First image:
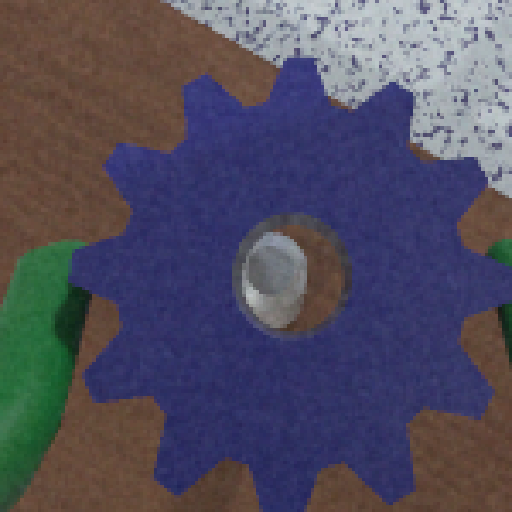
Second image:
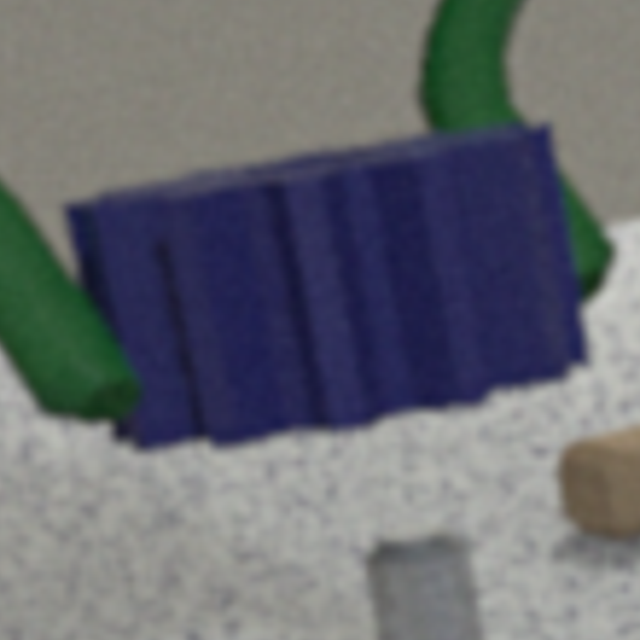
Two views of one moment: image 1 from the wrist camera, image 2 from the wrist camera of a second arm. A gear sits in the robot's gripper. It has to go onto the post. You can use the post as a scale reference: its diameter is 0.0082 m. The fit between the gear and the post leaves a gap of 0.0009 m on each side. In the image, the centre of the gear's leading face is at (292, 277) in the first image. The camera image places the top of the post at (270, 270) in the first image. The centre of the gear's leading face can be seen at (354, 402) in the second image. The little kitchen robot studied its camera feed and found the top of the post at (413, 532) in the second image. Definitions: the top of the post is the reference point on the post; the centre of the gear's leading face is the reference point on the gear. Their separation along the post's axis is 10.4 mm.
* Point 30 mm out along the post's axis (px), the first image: (263, 238)
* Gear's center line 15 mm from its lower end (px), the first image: (292, 275)
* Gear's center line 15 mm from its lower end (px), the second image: (315, 201)
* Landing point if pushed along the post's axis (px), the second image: (376, 537)
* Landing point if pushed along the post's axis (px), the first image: (292, 285)
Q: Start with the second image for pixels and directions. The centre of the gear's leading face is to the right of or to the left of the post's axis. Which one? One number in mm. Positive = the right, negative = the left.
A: -3
